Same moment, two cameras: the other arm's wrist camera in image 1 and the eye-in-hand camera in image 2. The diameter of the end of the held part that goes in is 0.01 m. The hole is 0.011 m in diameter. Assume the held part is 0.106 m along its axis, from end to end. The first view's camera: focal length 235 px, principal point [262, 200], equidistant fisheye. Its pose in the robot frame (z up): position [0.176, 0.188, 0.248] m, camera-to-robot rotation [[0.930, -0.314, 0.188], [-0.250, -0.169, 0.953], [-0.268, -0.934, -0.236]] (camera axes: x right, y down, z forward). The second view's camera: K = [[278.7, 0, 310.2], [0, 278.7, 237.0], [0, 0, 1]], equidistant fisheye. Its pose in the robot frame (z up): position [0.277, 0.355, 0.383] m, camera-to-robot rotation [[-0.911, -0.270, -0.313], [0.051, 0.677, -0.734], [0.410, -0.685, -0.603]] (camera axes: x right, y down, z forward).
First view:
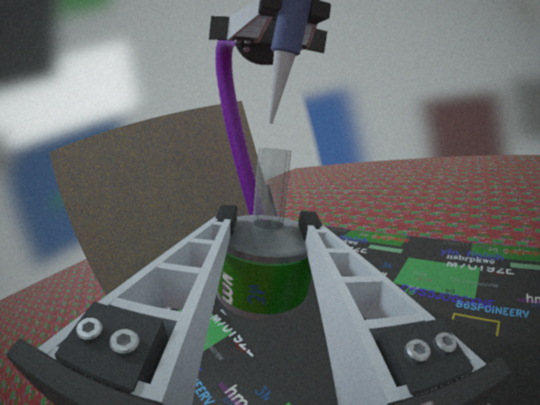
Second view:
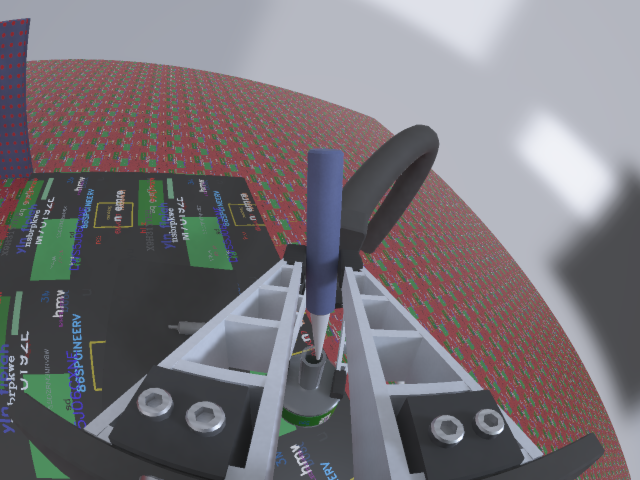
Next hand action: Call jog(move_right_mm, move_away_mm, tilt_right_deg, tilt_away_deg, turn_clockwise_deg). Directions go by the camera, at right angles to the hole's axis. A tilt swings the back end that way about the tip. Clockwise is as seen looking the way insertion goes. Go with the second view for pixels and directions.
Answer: jog(-2.6, 7.8, 6, -13, 0)
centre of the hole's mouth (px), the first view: [275, 148]
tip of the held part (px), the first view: [270, 123]
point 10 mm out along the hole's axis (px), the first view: [276, 127]
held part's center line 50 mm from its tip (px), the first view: [291, 24]
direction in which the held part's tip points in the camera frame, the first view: [-0.18, 0.86, 0.47]
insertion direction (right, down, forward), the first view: [-0.08, 0.96, 0.26]
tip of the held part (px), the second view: [318, 358]
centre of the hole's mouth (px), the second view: [313, 356]
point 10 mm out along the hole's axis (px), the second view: [315, 347]
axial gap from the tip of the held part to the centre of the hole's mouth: 11.9 mm
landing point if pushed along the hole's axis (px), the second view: [315, 368]
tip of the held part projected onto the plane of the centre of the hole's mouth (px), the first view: [268, 147]
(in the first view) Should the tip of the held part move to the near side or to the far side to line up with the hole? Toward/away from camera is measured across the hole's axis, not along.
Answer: near side
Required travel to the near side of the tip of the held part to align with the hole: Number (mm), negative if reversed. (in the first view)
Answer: 7.7
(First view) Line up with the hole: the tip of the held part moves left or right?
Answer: right
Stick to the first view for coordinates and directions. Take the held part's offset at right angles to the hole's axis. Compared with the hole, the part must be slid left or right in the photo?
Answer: Right
